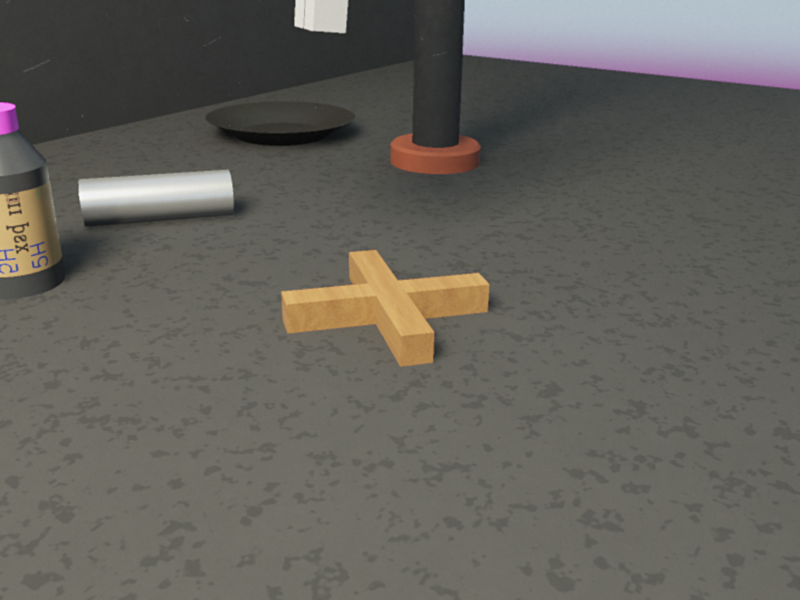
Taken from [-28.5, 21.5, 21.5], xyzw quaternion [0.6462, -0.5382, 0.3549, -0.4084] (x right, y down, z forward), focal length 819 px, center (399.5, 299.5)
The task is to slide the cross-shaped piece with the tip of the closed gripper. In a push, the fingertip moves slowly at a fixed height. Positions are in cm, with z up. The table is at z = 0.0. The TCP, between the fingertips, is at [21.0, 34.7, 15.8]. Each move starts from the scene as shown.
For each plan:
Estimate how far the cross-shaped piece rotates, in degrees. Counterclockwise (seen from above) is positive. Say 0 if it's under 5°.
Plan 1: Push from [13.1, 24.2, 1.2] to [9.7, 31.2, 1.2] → -46
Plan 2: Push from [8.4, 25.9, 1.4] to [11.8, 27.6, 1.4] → 0
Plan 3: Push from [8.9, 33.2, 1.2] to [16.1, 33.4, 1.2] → -37
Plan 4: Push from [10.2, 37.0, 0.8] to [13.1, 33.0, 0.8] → 0
